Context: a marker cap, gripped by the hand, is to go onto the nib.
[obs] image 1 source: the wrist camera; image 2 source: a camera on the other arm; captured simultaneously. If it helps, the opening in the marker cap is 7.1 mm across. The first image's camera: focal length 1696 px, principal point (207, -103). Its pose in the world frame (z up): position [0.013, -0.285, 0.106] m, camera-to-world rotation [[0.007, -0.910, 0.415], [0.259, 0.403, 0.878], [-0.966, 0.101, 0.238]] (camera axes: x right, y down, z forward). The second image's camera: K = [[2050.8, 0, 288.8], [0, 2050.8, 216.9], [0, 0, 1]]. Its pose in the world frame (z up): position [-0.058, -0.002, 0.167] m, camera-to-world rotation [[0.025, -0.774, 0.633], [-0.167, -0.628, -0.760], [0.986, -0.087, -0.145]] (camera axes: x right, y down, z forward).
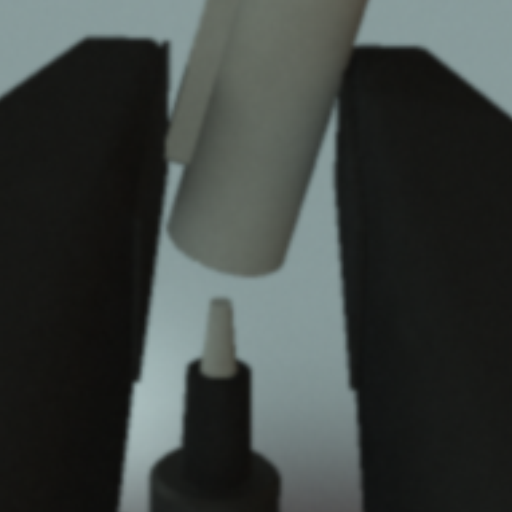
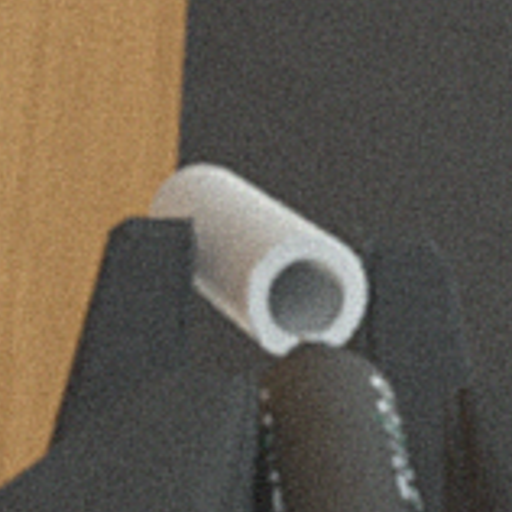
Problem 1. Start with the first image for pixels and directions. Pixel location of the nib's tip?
(221, 301)
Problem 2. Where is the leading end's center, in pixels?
(224, 245)
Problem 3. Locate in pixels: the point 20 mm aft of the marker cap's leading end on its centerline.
(288, 40)
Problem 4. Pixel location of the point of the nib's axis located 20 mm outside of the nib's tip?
(228, 78)
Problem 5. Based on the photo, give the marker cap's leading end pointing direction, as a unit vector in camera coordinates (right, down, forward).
[-0.27, 0.93, 0.26]
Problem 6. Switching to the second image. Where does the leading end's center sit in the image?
(306, 297)
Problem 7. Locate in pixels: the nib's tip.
(308, 344)
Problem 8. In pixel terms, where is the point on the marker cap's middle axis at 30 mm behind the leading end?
(212, 227)
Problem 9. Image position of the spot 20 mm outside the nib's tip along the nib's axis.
(294, 268)
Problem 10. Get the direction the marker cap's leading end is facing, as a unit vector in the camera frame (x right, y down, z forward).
[0.30, 0.20, -0.93]
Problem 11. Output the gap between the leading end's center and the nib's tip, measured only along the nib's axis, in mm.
4.1 mm
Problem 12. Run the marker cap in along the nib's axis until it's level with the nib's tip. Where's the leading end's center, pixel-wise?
(309, 314)
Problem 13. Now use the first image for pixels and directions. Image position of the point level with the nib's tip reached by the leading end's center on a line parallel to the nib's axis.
(223, 289)
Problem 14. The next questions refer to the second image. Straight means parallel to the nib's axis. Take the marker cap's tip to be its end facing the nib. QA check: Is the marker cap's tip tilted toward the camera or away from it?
The tip is tilted 2° toward the camera.
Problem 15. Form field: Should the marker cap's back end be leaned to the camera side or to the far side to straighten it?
The back end should be leaned 2° to the camera side.
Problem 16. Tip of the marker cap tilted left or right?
Right
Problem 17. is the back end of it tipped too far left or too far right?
left
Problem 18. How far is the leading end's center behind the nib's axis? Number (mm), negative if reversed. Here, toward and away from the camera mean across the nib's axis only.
-2.7
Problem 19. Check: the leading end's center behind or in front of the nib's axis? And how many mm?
in front, 2.7 mm
